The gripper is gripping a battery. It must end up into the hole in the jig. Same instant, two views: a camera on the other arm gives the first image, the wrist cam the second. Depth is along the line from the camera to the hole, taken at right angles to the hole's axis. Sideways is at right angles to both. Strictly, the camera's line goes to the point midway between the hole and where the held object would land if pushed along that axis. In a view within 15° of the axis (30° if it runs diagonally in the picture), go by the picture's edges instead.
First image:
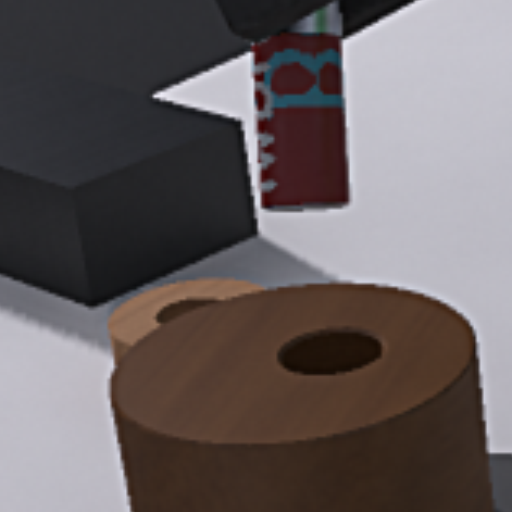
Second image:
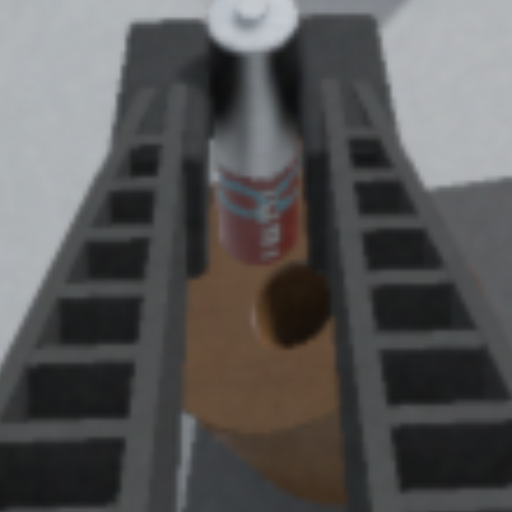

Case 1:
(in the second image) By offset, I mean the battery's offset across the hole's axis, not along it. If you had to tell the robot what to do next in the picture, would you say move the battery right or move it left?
I'd say move it left.

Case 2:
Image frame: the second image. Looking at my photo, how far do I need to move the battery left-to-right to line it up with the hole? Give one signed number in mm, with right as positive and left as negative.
-3.3 mm

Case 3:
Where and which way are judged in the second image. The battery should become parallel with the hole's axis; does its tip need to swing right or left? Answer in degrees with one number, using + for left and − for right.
-21

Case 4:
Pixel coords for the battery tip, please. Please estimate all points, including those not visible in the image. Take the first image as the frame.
[306, 208]

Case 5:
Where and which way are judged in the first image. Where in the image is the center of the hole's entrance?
[331, 350]

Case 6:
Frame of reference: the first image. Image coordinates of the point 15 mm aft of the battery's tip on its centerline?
[298, 80]

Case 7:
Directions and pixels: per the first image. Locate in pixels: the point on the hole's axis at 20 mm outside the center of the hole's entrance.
[310, 194]

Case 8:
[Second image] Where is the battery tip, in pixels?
[259, 231]

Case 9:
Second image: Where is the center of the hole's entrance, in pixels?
[293, 304]

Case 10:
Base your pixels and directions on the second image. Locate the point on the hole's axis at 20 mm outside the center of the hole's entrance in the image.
[228, 237]

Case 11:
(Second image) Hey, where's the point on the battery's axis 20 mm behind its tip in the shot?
[256, 141]

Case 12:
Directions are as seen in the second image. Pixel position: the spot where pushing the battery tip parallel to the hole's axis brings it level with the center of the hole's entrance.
[312, 288]

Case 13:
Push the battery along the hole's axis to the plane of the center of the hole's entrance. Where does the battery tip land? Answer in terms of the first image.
[324, 340]
